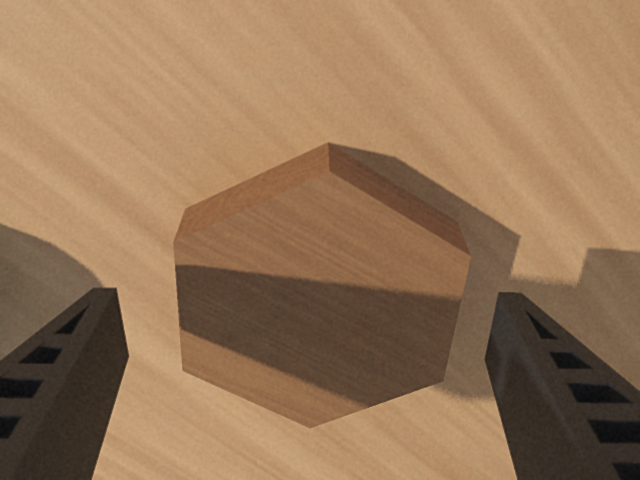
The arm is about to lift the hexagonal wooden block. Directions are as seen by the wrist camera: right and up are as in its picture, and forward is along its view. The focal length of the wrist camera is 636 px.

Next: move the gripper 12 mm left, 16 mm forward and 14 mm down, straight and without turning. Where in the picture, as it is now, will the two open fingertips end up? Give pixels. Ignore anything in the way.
(91, 376) and (415, 379)

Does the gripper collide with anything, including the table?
No

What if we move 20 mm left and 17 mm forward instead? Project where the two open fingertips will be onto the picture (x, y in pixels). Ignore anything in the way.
(52, 312) and (376, 316)

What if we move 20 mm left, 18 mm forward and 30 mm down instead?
(57, 451) and (378, 453)
